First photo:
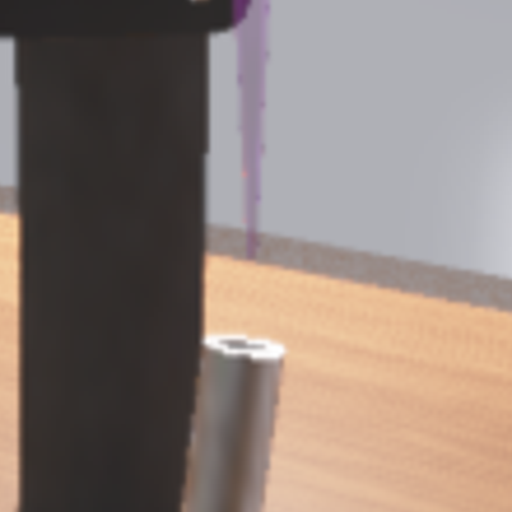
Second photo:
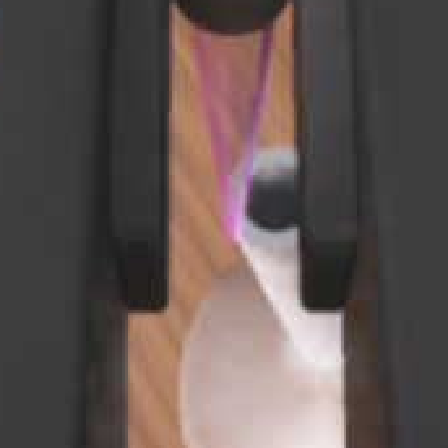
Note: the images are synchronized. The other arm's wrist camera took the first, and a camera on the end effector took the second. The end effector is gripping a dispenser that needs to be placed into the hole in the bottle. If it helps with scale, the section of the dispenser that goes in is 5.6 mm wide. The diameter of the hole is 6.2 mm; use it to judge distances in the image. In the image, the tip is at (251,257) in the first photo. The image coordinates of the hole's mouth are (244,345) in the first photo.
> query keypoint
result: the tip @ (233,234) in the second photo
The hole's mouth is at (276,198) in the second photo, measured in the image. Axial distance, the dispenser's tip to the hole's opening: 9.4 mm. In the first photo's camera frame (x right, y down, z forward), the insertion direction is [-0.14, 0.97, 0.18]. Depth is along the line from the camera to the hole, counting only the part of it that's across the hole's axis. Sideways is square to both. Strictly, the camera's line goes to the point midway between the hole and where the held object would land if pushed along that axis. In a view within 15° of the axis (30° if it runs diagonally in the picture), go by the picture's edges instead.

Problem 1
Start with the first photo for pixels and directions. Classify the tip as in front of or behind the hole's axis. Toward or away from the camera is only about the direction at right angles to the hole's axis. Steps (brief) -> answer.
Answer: The first photo: tip at (251,257), hole at (244,345)
The second photo: tip at (233,234), hole at (276,198)
Let g be the gap along the axis, d the offset away from the first photo's camera, and s the offset to the right in the first photo
s ≈ -0.5 mm
In the first photo it looks 10.4 mm out along the axis: 0.98 g + 0.19 d = 10.4
In the second photo it looks -4.4 mm across the axis (right is positive): -0.75 d - 0.66 s = -4.4
Solving: g = 9.4 mm, d = 6.3 mm
Answer: behind
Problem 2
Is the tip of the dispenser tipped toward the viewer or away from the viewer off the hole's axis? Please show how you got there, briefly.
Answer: If it were straight, the dispenser would be seen about 82° from end-on
It's seen about 78° from end-on
Its tail end leans 82 - 78 = 4° toward the viewer, so its tip points away from the viewer
Answer: away
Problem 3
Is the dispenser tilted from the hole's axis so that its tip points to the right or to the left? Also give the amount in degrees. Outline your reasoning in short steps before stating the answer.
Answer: Tip at (251,257)
20 mm back along its center line: (251,84)
If it were straight, that would be at (275,85)
The difference has a component of 22.9 px to the left
At about 8.8 px/mm, that's 22.9 / 8.8 = 2.6 mm
Its tail end leans asin(2.6 / 20) = 7° that way, so its tip points to the right
Answer: right, 7 degrees
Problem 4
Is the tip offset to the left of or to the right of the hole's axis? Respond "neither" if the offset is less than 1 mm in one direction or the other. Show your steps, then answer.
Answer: Tip at (251,257), hole at (244,345)
Gap along the axis ≈ 9.4 mm
Pushed straight in, it lands at (241,335)
Its miss has a component of 4.5 px to the left
Scale that way ≈ 8.65 px/mm
Offset = 4.5 / 8.65 = 0.5 mm
Answer: neither
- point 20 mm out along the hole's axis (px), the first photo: (268,171)
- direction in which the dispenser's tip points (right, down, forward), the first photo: [-0.01, 0.96, 0.26]
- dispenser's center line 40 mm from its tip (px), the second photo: (231,33)
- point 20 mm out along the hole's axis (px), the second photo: (242,119)
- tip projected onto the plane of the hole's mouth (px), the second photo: (250,265)
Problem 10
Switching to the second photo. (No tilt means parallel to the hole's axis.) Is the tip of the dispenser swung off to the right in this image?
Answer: No.
